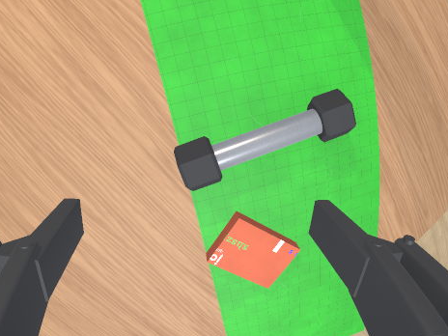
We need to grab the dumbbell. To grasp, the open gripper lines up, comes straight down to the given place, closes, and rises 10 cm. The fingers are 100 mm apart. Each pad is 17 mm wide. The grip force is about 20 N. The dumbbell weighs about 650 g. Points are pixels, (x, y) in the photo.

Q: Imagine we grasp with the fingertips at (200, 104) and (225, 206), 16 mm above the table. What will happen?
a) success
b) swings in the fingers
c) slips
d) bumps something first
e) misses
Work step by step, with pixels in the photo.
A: Way in: clear.
The fingers overlap it by 23 mm from their tips.
Width at the pads: 45 mm
Once gripped, the pads press on it head-on.
Weight: about 650 g
Center of mass: (267, 139), 51 mm horizontally from the middle of where it's gripped
That's more twist than the pads can resist.
Answer: b
